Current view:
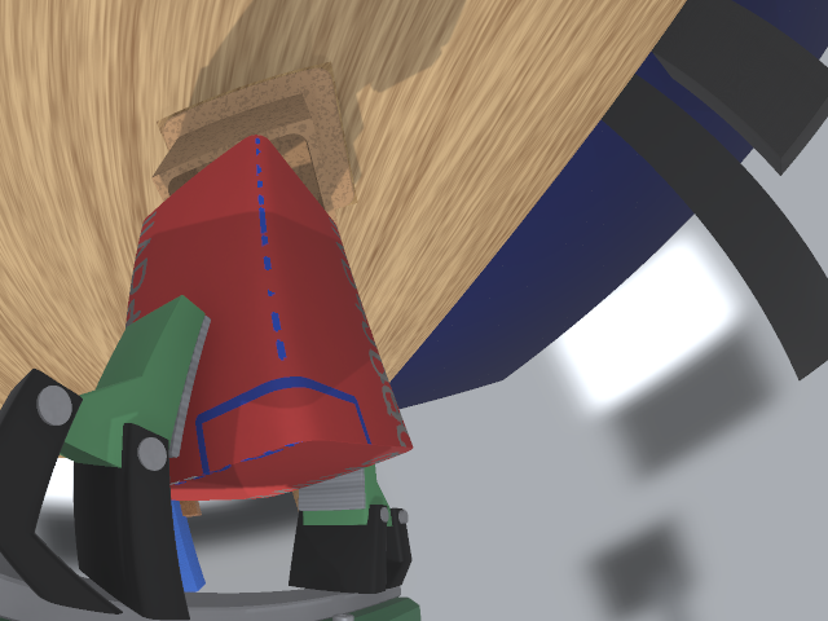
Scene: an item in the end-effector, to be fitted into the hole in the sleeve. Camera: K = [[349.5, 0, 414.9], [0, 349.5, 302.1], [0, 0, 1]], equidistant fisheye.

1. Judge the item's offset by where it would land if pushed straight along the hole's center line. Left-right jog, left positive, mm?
-5 mm
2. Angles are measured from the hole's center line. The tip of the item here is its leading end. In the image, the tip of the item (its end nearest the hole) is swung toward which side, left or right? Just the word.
left
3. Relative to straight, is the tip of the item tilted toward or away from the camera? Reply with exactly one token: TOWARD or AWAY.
TOWARD
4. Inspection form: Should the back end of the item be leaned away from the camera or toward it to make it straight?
The back end should be leaned 10° toward the camera.
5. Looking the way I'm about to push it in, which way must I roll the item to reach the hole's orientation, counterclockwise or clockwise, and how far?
Clockwise, 17°.
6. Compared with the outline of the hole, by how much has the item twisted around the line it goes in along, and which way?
Anticlockwise, 17°.
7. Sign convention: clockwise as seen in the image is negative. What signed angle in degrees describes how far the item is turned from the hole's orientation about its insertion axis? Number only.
17
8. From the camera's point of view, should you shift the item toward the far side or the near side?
The far side
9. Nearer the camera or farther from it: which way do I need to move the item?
Farther from it.
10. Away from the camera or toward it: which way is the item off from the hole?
toward
